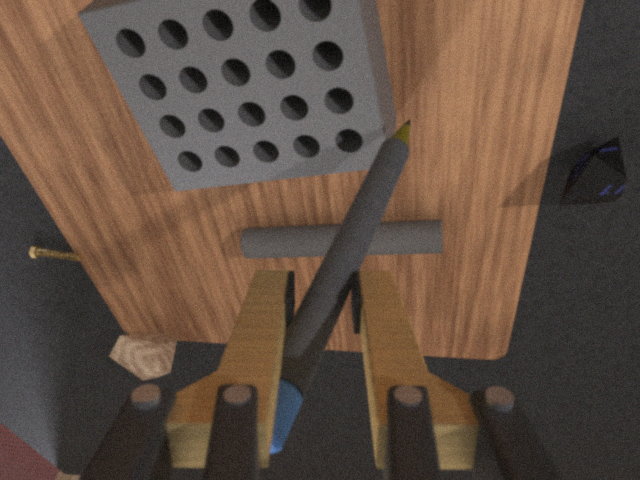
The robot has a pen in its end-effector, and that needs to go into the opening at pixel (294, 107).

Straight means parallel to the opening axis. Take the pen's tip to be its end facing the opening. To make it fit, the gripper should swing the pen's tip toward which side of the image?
Left
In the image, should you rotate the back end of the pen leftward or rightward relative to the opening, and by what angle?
Rightward, 12°
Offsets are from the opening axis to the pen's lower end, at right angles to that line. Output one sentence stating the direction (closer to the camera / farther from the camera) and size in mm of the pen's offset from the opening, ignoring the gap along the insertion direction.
The pen is 7.3 mm closer to the camera.
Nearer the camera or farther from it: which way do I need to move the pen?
Farther from it.
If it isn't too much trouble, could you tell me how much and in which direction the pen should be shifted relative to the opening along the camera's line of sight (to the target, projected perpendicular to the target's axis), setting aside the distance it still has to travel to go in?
7.3 mm away from the camera
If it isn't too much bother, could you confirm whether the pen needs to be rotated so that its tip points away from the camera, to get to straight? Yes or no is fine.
Yes
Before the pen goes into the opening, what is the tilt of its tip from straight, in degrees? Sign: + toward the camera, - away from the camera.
+2°
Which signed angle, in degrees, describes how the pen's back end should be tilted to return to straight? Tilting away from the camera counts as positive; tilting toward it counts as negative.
-2°
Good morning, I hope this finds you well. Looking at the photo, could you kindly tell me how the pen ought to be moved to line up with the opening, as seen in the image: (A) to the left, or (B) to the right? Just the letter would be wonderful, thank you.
A
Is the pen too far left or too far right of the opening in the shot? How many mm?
Right, 43.2 mm
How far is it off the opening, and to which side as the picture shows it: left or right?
43.2 mm to the right
